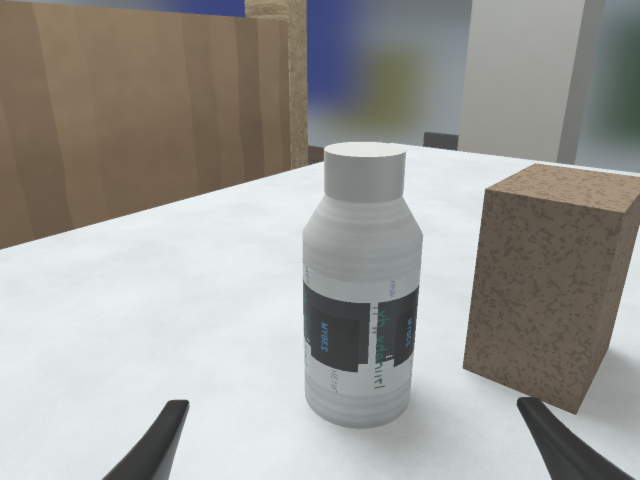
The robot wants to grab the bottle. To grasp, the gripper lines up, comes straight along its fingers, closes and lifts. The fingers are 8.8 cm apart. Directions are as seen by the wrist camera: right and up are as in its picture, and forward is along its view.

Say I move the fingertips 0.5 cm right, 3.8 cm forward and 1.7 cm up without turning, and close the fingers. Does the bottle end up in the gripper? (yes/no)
no

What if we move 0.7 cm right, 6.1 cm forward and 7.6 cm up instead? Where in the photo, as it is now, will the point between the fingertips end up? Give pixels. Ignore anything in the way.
(361, 157)

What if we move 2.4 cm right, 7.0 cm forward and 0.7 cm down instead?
(398, 363)

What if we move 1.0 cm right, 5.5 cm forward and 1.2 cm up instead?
(370, 322)

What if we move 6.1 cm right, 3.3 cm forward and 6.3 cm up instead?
(528, 182)

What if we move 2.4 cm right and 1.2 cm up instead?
(444, 356)

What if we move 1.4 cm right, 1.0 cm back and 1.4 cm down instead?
(413, 474)

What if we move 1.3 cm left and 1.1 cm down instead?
(304, 442)
